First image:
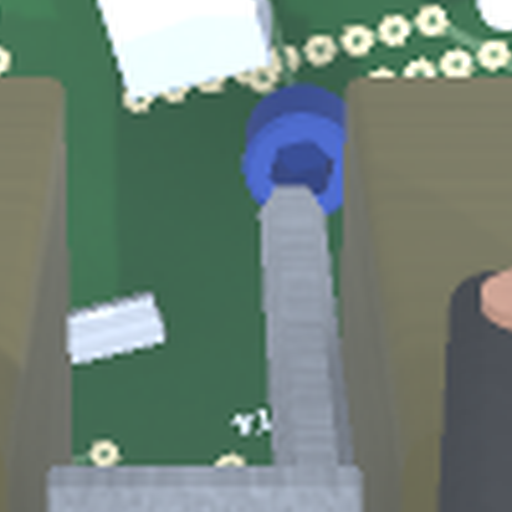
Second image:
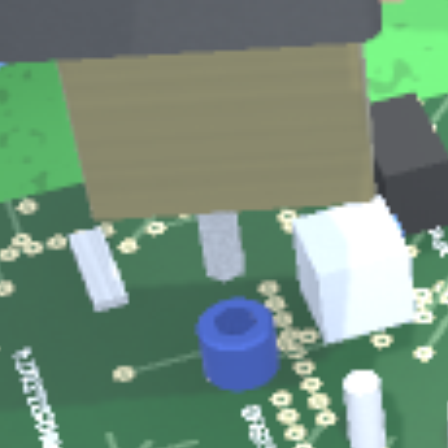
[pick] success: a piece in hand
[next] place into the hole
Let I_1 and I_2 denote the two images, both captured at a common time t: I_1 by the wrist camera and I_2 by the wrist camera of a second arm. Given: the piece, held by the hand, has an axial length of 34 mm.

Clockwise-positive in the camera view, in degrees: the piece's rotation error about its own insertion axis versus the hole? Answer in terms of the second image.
16°

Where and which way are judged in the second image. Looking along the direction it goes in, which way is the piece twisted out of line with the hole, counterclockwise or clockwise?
It's twisted 16° clockwise out of line.
